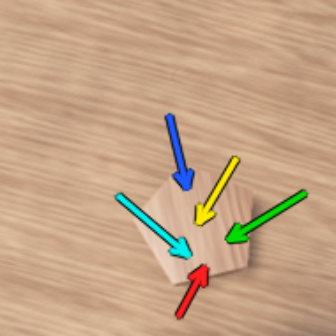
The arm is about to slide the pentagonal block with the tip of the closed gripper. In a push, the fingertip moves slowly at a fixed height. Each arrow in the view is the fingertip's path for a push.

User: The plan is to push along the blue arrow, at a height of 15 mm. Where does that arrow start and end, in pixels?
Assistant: From (169, 116) to (186, 187)

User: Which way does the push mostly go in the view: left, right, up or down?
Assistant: down

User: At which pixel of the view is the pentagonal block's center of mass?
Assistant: (197, 229)

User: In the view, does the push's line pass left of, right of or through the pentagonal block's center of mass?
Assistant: Through it

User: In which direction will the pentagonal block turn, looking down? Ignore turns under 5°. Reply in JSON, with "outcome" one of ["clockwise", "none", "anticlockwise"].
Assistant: {"outcome": "none"}
